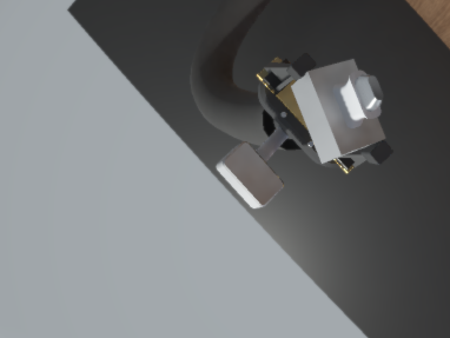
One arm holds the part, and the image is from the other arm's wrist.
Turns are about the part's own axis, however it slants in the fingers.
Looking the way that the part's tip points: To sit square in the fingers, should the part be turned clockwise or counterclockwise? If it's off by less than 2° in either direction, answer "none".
Clockwise
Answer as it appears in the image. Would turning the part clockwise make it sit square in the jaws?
No
